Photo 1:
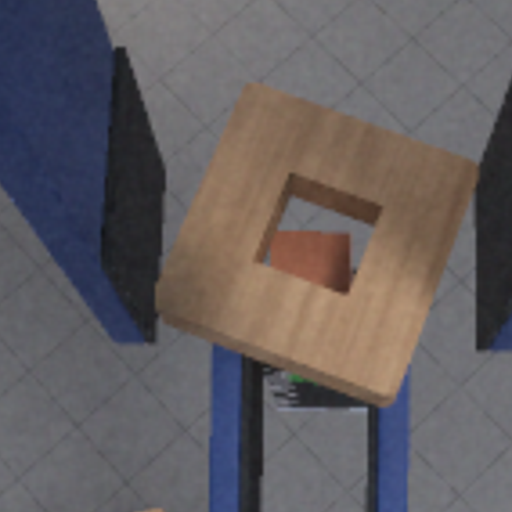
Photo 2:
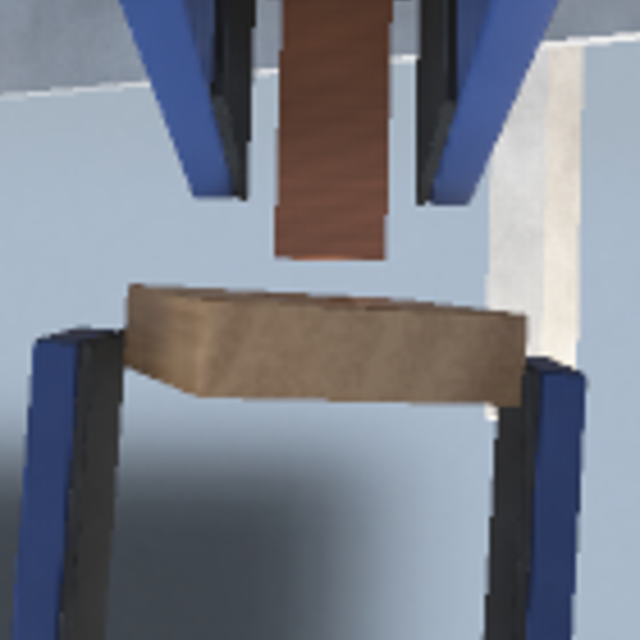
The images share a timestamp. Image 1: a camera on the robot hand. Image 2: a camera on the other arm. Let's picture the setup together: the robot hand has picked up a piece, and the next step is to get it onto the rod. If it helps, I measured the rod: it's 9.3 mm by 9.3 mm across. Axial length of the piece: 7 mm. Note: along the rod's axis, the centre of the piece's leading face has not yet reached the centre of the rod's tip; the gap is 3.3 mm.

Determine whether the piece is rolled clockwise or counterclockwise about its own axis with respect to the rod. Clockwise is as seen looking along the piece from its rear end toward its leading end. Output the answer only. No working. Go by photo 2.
Clockwise
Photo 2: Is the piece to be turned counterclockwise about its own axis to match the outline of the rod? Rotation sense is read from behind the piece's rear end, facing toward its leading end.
Yes
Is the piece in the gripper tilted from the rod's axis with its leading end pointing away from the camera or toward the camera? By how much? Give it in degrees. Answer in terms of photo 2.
Toward, 1 deg
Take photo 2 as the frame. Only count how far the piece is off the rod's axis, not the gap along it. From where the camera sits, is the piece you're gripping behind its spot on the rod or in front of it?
Behind
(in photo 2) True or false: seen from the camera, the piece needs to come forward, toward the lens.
True
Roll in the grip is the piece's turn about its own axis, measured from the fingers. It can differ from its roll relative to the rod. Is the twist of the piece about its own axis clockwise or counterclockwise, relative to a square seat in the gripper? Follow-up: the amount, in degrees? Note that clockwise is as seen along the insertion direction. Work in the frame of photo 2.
Clockwise, 20 deg
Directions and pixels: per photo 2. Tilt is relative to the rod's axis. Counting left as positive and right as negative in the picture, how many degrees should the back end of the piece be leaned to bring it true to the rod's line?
-2°
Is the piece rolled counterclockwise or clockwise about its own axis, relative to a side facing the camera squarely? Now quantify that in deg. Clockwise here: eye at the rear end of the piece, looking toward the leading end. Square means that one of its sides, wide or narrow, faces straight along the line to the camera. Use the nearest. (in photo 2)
Clockwise, 20 deg
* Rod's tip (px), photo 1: (309, 270)
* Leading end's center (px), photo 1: (317, 254)
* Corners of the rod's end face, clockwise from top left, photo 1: (270, 231), (350, 231), (349, 309), (268, 308)
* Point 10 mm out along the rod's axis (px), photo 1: (305, 244)
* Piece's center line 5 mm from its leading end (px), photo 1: (318, 240)
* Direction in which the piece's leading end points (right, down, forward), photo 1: [0.00, 0.25, 0.97]
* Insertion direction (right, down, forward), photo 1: [0.04, 0.24, 0.97]
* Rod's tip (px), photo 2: (330, 259)
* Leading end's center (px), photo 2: (317, 298)
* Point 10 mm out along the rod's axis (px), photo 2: (327, 377)
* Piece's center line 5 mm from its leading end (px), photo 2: (313, 356)
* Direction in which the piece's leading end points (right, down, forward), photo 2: [0.06, -1.00, 0.05]
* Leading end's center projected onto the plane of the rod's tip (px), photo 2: (318, 259)
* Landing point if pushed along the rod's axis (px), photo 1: (318, 262)
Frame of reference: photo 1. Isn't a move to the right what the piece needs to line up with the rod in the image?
No
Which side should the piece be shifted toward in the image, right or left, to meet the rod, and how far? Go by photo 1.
Left, 1 mm
